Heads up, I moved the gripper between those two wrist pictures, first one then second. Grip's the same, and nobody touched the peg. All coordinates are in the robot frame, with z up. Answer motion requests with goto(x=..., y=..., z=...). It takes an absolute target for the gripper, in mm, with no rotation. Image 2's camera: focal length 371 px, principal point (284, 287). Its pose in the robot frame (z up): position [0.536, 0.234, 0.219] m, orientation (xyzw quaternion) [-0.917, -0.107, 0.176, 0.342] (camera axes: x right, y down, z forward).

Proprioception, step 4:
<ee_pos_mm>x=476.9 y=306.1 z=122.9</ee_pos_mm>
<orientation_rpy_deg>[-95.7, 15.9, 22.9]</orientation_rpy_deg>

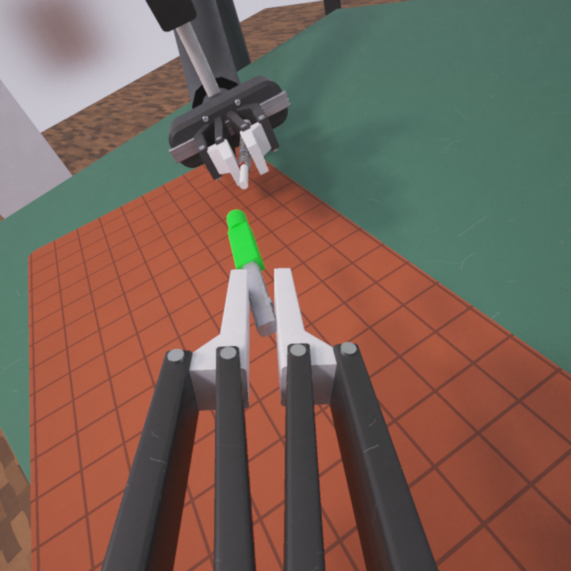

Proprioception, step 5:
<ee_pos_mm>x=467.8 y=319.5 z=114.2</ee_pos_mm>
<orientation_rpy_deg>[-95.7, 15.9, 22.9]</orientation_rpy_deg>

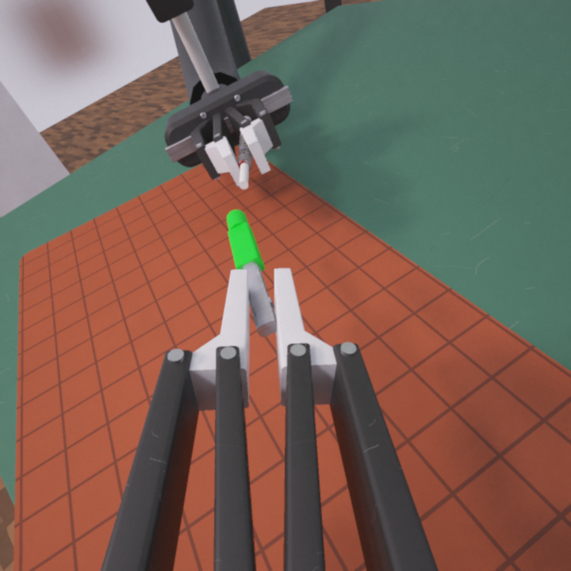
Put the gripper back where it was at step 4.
goto(x=476.9, y=306.1, z=122.9)
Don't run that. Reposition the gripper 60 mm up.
goto(x=467.8, y=319.5, z=174.2)
